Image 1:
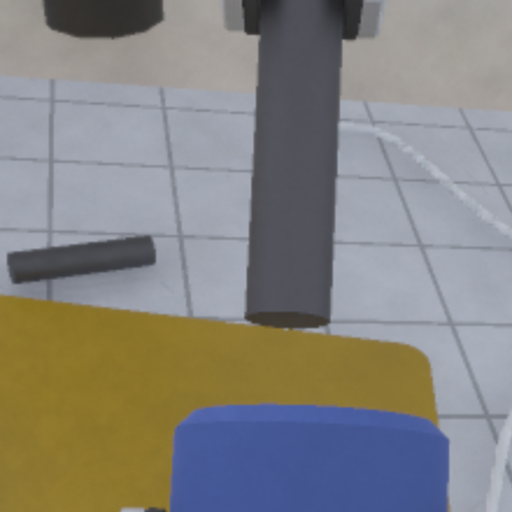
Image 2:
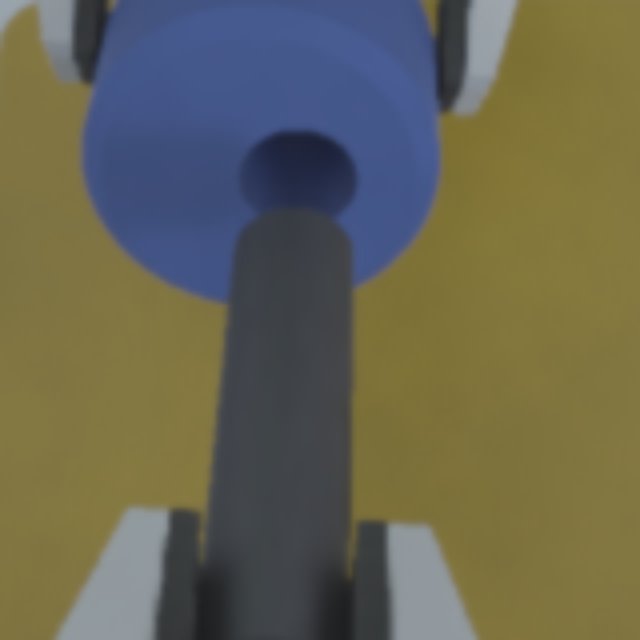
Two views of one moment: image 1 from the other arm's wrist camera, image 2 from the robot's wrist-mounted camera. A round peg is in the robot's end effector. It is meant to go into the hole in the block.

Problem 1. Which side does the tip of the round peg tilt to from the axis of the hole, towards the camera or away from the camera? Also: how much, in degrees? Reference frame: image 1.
0.0 degrees
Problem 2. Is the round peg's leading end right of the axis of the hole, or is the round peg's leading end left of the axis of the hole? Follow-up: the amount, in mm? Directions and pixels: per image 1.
0.0 mm
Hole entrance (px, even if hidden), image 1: (283,418)
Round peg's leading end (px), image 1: (287,320)
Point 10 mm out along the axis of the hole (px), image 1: (286,348)
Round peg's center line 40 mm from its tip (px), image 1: (300,53)
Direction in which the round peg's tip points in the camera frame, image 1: [-0.04, 0.99, -0.11]
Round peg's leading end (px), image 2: (293,257)
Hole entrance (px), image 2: (298,180)
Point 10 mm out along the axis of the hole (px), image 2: (295,234)
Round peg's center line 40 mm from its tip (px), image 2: (277,539)
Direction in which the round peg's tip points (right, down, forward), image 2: [0.04, -0.63, 0.78]
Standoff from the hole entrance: 14.0 mm
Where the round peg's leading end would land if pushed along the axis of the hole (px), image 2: (298,180)
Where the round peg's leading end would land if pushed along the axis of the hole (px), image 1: (283,418)
